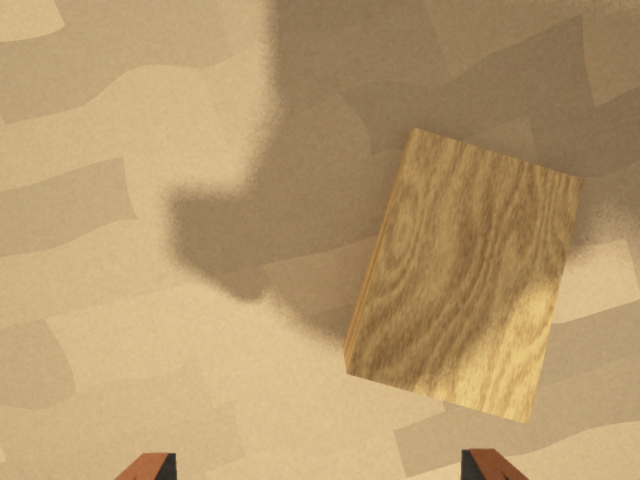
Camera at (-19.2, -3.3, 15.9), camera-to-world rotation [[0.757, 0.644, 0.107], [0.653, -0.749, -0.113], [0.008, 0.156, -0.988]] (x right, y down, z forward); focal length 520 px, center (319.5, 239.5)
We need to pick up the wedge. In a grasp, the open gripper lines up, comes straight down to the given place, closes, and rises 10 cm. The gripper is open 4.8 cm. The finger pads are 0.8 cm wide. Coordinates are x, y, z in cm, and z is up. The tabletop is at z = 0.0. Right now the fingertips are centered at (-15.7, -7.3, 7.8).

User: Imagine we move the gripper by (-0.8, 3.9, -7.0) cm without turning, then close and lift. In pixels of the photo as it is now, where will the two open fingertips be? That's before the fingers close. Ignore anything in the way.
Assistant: (302, 220) and (466, 218)

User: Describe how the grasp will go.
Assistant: A finger hits the wedge on the way in.
